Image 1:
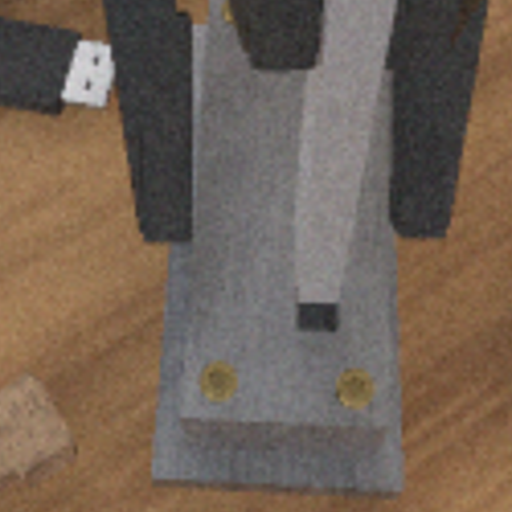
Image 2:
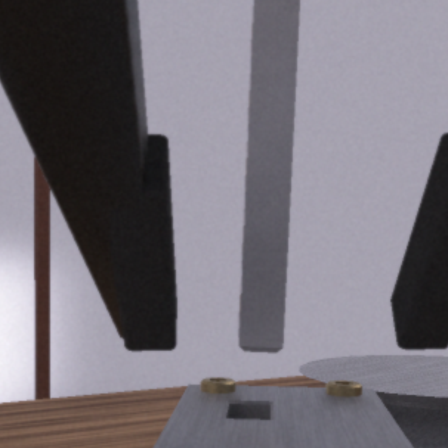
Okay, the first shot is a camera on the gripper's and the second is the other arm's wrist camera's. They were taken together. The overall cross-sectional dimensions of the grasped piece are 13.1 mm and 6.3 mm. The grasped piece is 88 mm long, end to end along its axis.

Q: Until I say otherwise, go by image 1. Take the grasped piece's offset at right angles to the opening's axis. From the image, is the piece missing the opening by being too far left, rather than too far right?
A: Yes

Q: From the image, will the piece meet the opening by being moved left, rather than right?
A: No
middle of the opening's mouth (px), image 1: (318, 288)
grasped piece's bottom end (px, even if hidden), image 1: (315, 263)
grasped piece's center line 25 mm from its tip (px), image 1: (324, 195)
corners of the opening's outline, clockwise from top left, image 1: (299, 248), (338, 250), (339, 330), (298, 328)
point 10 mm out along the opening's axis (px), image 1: (324, 267)
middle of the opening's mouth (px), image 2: (248, 409)
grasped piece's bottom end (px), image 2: (259, 346)
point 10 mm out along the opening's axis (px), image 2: (250, 343)
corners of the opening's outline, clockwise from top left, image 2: (229, 400), (270, 401), (270, 419), (225, 417)
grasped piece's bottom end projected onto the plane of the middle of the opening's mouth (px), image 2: (258, 410)
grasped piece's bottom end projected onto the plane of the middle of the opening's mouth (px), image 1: (310, 284)

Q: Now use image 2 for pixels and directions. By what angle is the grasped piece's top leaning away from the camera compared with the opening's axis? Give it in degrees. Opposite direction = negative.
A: -1.4

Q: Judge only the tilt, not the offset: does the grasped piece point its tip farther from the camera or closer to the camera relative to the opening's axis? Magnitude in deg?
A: 1.4° farther
